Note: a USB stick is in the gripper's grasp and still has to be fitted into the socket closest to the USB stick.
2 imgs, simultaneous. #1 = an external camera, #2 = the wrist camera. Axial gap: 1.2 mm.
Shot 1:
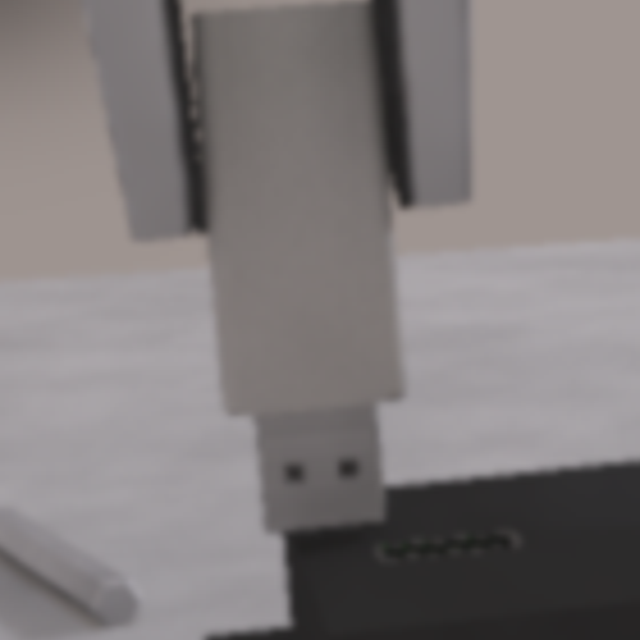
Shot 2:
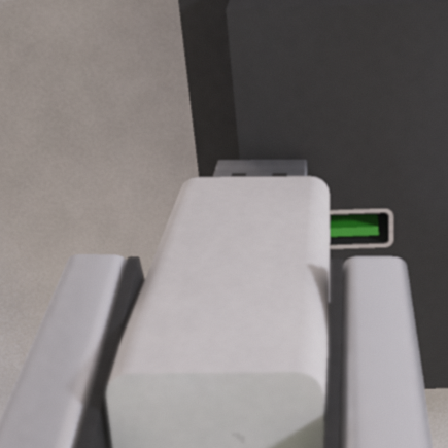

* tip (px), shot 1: (325, 525)
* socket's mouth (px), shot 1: (447, 546)
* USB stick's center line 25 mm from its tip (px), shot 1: (303, 273)
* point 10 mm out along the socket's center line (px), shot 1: (439, 444)
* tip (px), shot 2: (262, 174)
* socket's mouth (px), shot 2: (344, 229)
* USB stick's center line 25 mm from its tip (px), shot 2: (246, 264)
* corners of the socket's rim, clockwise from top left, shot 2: (298, 214), (389, 211), (389, 243), (300, 246)
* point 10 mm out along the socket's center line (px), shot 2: (345, 268)
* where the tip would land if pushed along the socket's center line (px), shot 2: (263, 170)
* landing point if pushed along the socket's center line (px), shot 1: (326, 537)

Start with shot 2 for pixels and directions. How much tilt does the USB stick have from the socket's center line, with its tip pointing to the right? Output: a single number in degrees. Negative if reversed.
0

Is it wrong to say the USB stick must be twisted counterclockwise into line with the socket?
No

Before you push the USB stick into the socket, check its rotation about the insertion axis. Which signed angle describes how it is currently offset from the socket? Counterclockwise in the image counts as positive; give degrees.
-2°

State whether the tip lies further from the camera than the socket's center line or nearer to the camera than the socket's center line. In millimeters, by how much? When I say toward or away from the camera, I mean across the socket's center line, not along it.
8.7 mm nearer

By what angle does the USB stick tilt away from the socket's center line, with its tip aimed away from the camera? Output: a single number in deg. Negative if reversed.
4

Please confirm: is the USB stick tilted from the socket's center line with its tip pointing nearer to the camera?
no

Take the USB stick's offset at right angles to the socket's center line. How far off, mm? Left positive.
11.7 mm

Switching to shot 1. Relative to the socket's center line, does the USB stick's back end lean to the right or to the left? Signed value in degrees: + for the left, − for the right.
0

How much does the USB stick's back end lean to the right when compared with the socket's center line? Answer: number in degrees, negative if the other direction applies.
0

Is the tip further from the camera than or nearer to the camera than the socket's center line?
further

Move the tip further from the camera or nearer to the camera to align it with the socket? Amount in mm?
8.9 mm nearer

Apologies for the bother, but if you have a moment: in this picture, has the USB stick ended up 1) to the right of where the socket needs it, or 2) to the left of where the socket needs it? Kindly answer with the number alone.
2

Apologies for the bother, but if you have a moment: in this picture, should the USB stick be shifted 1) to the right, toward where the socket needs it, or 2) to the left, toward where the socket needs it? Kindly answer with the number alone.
1

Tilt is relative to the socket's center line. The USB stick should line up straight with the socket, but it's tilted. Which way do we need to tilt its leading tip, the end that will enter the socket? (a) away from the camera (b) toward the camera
a

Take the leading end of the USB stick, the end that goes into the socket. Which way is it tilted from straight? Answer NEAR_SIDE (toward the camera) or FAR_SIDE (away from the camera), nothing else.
NEAR_SIDE
